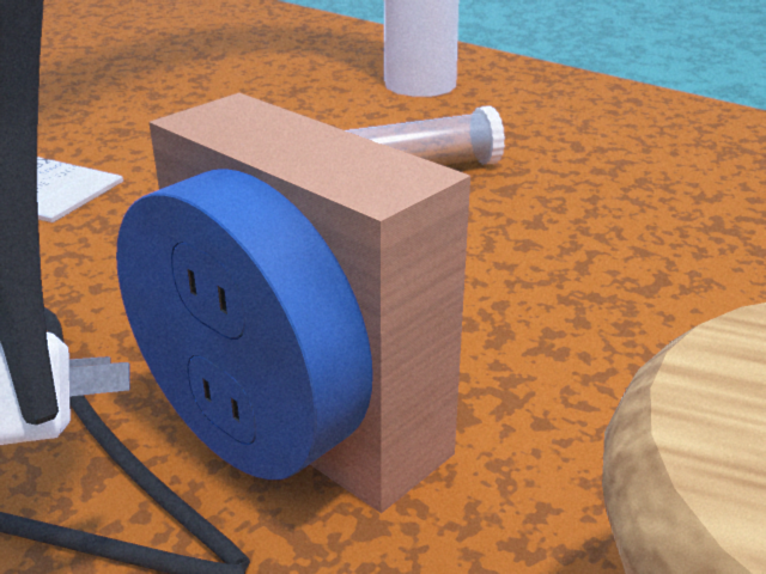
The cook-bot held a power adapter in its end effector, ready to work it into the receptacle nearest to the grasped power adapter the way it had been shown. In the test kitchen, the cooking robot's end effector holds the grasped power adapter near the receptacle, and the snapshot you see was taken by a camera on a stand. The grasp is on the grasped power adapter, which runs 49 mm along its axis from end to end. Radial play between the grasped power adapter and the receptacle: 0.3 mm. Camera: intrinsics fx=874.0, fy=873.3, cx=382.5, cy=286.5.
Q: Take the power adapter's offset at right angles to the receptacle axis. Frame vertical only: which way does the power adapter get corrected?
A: Toward the top
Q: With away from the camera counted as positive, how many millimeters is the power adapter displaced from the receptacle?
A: -3.9 mm
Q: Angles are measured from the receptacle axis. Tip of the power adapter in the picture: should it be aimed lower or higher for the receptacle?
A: higher
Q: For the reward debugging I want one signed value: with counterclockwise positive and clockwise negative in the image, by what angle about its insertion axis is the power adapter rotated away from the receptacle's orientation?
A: 22.2°
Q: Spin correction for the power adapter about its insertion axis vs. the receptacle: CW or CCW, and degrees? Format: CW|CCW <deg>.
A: CW 22.2
